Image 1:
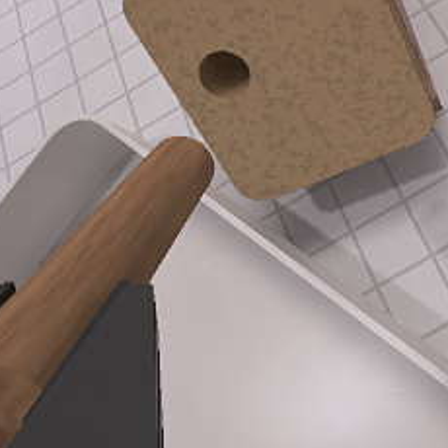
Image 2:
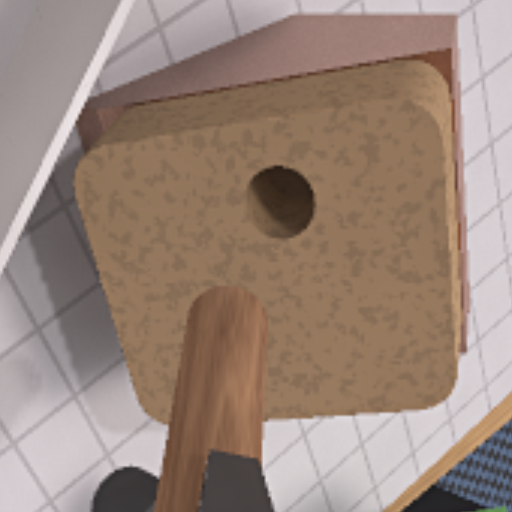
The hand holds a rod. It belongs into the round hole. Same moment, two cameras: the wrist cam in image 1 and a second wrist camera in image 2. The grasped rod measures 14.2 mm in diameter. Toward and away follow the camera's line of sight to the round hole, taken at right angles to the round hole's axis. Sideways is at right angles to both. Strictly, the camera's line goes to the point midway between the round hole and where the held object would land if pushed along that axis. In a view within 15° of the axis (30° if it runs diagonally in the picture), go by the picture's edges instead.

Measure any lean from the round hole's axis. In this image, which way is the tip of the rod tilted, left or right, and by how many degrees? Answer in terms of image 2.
Left, 9 degrees
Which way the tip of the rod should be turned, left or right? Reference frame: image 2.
It should be turned to the right.
